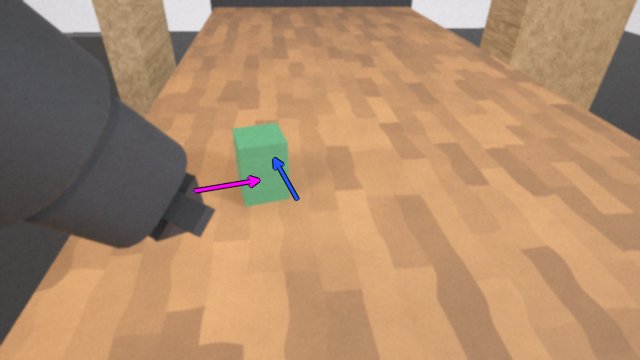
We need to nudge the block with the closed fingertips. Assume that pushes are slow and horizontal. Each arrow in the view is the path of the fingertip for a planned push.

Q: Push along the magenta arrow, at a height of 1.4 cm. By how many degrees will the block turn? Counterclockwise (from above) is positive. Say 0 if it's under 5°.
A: 0
